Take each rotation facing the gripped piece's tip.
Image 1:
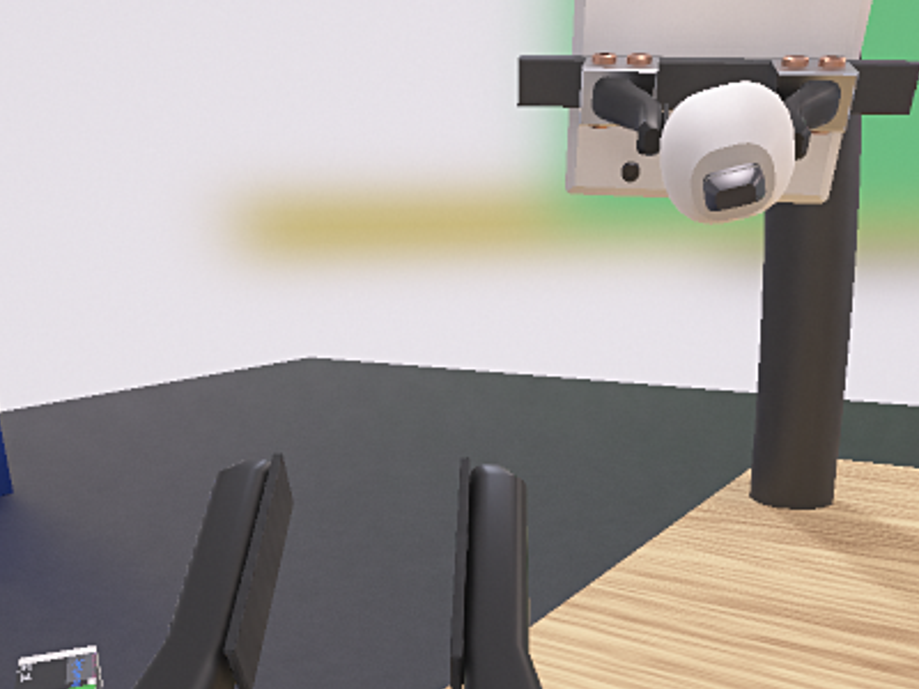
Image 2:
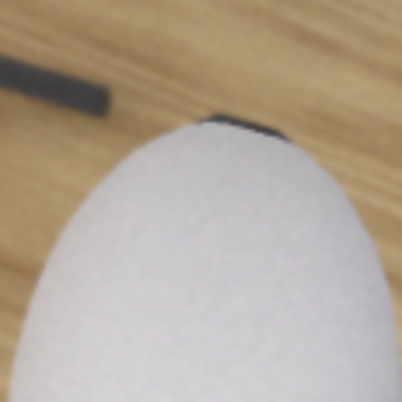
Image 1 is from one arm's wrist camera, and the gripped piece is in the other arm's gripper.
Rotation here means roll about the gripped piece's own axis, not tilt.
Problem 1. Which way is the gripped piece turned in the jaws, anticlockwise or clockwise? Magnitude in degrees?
16° anticlockwise
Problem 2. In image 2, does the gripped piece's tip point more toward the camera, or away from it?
away
